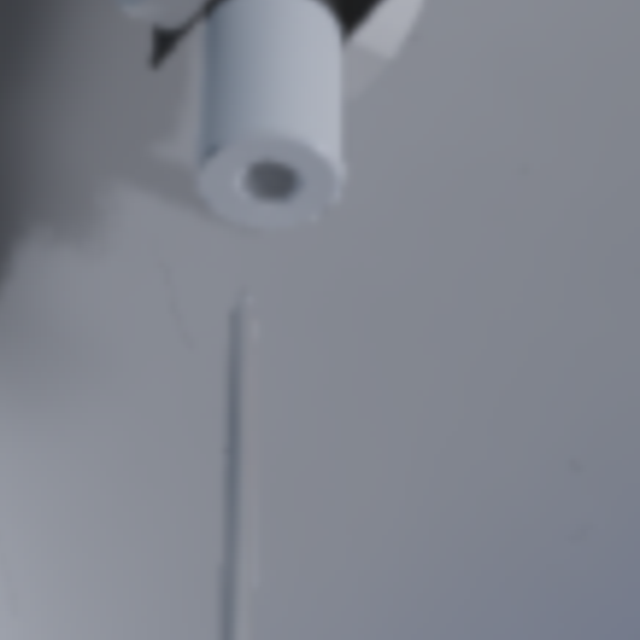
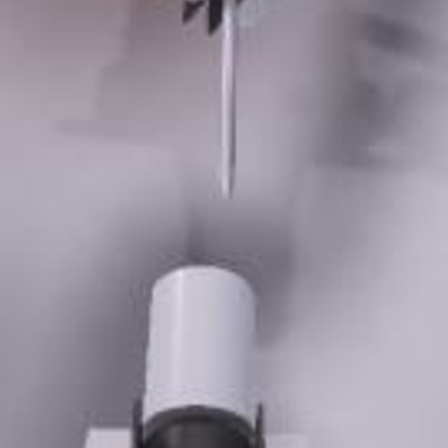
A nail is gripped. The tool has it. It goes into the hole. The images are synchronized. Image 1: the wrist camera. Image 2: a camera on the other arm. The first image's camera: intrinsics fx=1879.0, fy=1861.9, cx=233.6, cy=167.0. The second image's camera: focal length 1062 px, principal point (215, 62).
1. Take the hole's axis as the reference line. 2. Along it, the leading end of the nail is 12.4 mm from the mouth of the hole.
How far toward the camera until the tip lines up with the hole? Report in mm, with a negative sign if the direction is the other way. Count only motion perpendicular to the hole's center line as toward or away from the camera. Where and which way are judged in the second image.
-0.5
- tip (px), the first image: (243, 289)
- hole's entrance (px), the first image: (268, 183)
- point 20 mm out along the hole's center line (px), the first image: (265, 386)
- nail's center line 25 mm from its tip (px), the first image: (237, 581)
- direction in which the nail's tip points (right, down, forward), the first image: [0.02, -0.71, 0.70]
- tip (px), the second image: (225, 205)
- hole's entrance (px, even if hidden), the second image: (202, 293)
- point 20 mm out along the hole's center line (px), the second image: (207, 159)
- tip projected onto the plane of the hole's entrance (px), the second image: (223, 291)
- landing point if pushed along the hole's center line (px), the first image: (246, 168)

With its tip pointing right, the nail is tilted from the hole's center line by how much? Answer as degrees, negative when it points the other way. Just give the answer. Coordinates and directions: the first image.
0
